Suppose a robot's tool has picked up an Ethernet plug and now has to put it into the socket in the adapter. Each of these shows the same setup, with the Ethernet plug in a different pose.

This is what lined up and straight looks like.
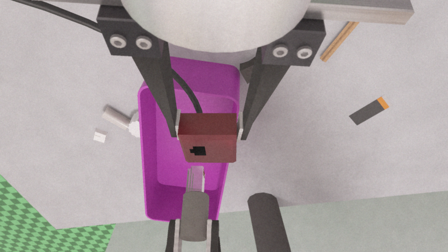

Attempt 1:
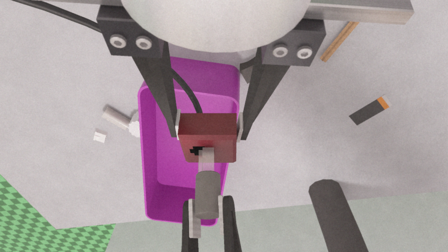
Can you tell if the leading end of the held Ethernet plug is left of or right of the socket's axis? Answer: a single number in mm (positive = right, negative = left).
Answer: 5.2
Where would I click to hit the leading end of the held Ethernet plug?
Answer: (208, 151)
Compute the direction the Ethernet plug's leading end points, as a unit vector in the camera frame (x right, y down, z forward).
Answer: [-0.02, -0.85, 0.52]
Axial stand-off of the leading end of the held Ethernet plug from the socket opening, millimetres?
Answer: 0.3 mm

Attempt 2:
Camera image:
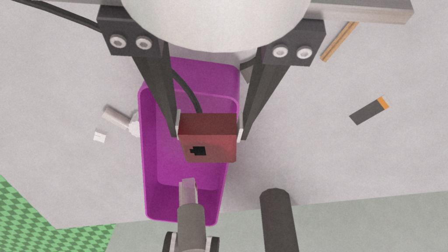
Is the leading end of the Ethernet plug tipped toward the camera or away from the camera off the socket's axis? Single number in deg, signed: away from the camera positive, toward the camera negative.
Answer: 6
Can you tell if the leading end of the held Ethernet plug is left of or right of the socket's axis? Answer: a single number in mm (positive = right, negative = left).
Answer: -4.2
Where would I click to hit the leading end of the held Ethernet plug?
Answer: (189, 182)
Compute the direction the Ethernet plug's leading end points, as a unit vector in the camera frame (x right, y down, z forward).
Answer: [-0.12, -0.80, 0.59]
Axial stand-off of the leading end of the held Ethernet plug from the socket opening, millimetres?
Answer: 19.5 mm

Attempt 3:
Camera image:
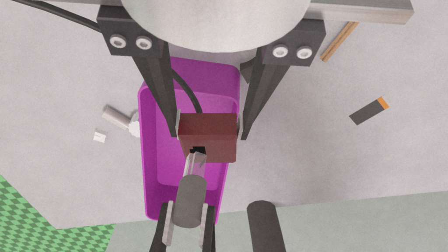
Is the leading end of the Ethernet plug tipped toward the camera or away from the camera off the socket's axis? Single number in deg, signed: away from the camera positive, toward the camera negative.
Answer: 8
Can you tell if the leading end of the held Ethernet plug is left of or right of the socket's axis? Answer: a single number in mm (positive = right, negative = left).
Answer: -0.9
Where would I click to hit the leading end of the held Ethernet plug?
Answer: (197, 157)
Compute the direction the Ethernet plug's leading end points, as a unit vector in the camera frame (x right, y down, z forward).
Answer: [0.08, -0.77, 0.64]
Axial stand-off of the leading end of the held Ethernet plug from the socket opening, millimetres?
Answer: 6.8 mm

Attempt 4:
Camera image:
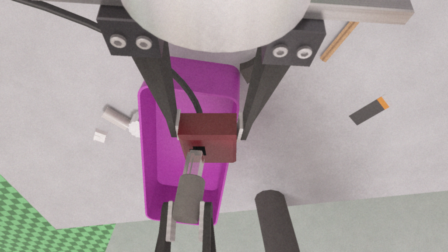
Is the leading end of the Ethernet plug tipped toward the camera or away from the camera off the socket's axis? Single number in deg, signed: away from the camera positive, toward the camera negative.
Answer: -2
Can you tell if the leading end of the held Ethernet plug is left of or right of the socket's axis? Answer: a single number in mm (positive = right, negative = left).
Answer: -0.9
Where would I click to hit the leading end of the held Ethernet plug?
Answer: (197, 154)
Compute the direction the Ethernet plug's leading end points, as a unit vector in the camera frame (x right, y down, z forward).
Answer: [0.12, -0.85, 0.51]
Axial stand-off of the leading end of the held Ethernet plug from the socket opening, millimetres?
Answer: 3.4 mm

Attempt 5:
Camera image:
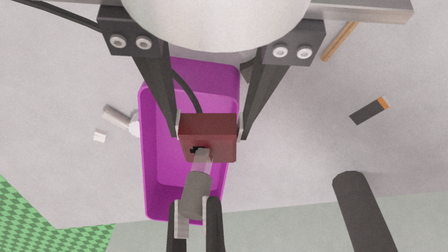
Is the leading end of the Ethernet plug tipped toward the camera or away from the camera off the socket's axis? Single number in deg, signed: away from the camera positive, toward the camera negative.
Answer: -1
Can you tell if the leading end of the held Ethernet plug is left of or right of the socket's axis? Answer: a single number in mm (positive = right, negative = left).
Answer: 3.9
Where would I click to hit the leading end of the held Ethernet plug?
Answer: (206, 152)
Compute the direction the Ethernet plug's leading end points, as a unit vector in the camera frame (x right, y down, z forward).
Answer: [0.18, -0.84, 0.52]
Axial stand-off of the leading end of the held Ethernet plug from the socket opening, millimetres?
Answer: 1.0 mm

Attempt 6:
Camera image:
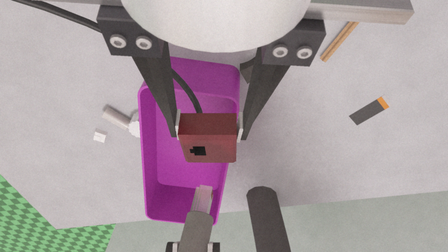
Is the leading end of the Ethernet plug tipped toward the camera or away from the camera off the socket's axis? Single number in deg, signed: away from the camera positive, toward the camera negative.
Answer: 5
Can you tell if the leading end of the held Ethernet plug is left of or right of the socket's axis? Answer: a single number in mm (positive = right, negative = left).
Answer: 5.4
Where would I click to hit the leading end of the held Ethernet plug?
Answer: (206, 190)
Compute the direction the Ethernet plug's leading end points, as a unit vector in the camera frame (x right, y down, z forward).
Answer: [0.17, -0.78, 0.61]
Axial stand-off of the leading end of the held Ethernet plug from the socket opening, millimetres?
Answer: 23.6 mm

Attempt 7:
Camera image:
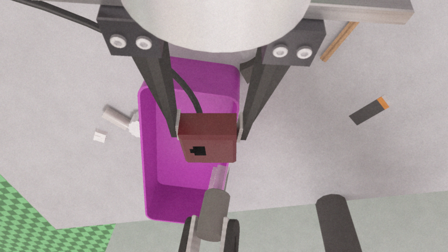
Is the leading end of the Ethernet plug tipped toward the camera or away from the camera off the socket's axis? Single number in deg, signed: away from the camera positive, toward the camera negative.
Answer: 6
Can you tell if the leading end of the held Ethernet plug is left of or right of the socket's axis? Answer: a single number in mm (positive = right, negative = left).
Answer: 13.5
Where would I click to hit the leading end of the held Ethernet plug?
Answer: (222, 170)
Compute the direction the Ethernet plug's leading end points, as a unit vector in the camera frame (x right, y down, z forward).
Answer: [0.17, -0.77, 0.61]
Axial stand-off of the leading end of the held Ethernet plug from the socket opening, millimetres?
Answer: 12.2 mm
